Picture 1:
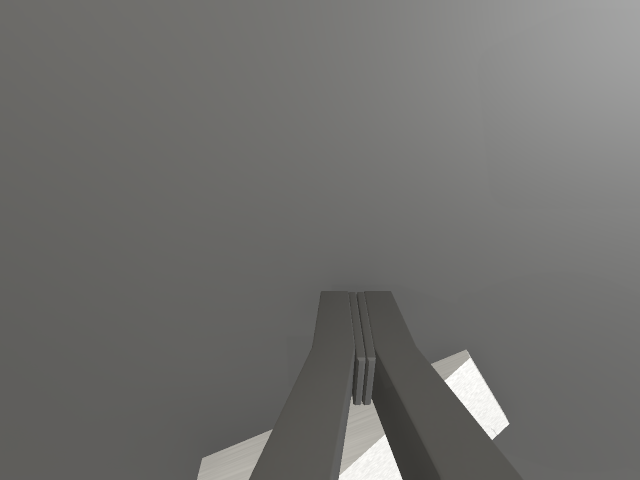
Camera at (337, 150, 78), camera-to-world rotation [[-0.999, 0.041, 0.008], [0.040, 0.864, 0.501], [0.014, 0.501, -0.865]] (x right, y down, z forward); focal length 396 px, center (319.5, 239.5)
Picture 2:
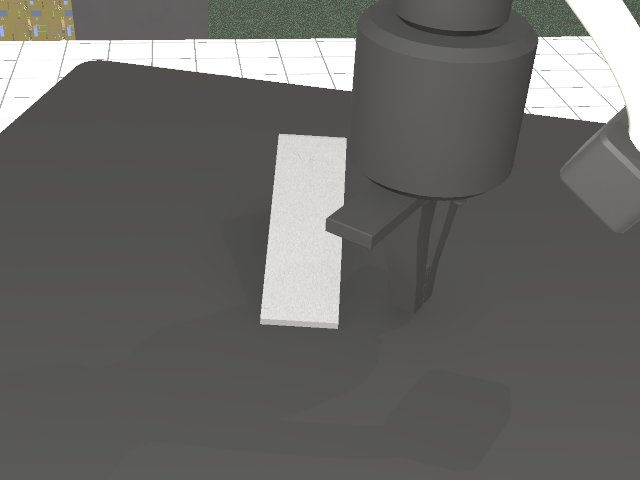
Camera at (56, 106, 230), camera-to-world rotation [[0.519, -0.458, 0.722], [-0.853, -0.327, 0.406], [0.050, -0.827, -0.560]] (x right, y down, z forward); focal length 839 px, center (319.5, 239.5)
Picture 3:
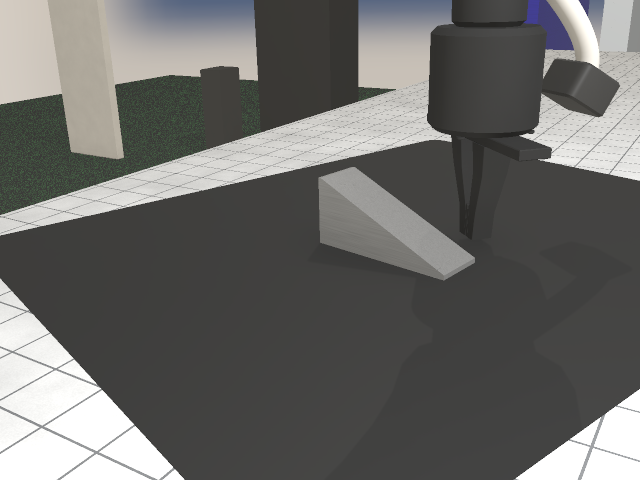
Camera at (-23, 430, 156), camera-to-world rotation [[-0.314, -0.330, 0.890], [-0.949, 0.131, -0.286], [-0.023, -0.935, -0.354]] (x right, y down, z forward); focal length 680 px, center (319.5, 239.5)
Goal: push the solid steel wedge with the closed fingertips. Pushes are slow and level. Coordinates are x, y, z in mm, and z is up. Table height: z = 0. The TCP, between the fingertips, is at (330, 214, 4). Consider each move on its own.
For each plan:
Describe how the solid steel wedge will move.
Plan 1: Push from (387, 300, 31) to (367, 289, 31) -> It slides along with almost no turn.
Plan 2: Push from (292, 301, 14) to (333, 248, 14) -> It slides, and turns counterclockwise by about 50° (seen from above).
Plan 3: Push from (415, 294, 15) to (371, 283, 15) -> It slides along with almost no turn.
